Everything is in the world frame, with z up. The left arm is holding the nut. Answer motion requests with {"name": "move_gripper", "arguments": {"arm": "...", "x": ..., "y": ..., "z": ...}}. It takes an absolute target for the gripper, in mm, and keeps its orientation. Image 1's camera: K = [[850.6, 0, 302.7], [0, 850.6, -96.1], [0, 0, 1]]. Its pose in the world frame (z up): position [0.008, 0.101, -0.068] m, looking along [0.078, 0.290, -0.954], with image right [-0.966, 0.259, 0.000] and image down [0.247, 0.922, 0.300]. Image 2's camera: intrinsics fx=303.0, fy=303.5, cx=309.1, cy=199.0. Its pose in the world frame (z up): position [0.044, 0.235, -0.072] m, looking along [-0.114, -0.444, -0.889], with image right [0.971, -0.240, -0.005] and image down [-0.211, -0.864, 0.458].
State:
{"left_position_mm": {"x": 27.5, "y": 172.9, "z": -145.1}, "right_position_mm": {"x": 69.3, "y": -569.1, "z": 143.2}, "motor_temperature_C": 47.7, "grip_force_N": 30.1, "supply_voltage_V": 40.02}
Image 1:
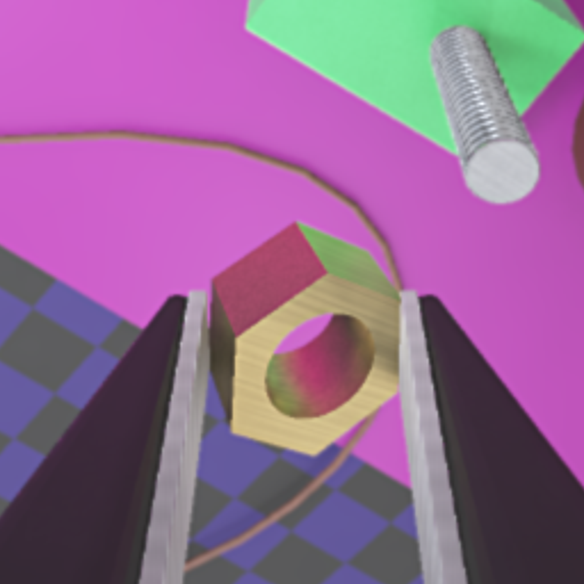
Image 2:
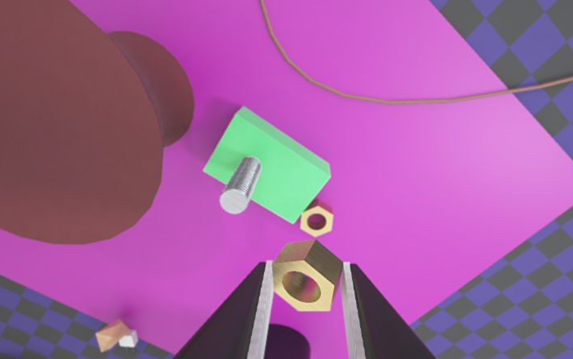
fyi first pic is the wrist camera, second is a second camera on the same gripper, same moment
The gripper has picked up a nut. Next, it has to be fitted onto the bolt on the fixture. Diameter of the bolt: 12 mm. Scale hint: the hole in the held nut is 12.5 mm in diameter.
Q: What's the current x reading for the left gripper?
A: 27.5 mm
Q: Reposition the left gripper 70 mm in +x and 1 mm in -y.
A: {"name": "move_gripper", "arguments": {"arm": "left", "x": 97.5, "y": 171.9, "z": -145.1}}
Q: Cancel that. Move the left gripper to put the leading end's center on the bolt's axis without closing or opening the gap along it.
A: {"name": "move_gripper", "arguments": {"arm": "left", "x": -2.9, "y": 186.1, "z": -145.1}}
